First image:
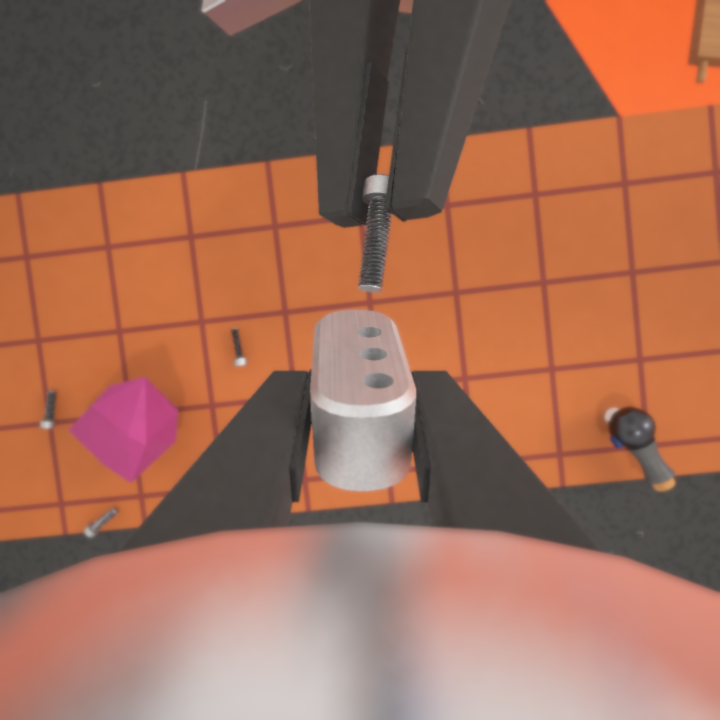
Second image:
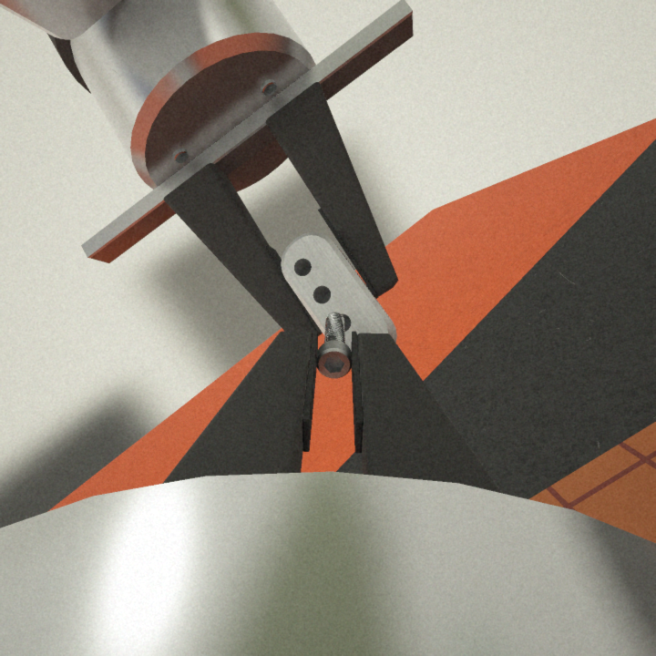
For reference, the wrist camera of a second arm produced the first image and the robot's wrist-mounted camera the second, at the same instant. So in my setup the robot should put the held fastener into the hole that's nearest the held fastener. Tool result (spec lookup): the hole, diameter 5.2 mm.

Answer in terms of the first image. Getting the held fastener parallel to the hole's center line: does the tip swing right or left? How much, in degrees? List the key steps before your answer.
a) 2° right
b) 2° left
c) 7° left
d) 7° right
Tip at [369, 289]
20 mm back along its center line: [382, 191]
If it were straight, that would be at [371, 181]
The difference has a component of 12.5 px right
At about 5.32 px/mm, that's 12.5 / 5.32 = 2.3 mm
Its tail end leans asin(2.3 / 20) = 7° that way, so its tip points left
Answer: d
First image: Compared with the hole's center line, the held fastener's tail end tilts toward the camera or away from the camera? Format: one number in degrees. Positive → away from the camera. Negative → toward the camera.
32
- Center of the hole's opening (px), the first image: [369, 332]
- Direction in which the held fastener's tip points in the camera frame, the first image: [-0.13, 0.99, -0.08]
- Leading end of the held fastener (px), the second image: [335, 320]
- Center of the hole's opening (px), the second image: [341, 323]
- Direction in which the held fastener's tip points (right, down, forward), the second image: [0.02, -0.45, 0.89]
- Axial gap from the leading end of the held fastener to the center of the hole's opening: 9.1 mm
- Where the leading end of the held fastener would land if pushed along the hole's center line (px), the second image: [341, 323]
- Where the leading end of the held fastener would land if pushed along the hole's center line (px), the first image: [369, 332]
